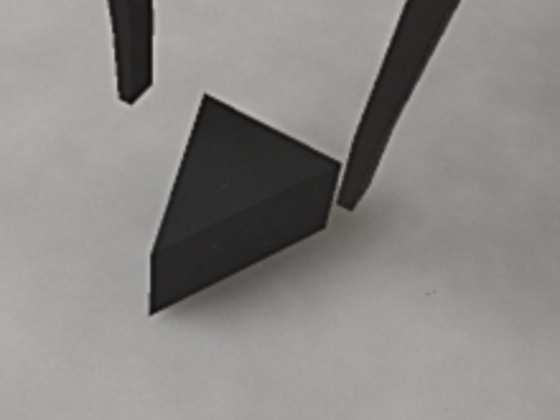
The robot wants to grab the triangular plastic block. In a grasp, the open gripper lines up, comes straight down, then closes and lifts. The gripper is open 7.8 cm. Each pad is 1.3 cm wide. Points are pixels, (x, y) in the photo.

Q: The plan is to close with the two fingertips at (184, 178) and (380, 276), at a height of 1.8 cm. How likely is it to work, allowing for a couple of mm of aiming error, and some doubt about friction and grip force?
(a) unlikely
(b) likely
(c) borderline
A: c
